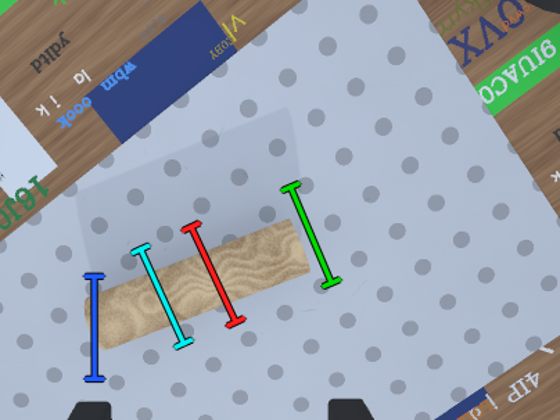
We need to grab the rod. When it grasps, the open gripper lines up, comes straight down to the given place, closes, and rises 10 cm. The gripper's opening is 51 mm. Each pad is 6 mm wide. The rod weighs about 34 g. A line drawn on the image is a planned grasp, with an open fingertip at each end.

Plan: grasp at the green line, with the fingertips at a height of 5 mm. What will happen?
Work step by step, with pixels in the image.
Open fingertips: [290, 187] and [331, 282]
Way in: clear.
Between the pads: nothing. They close 4 mm to the side of it.
Answer: The fingers miss it, and close on air.
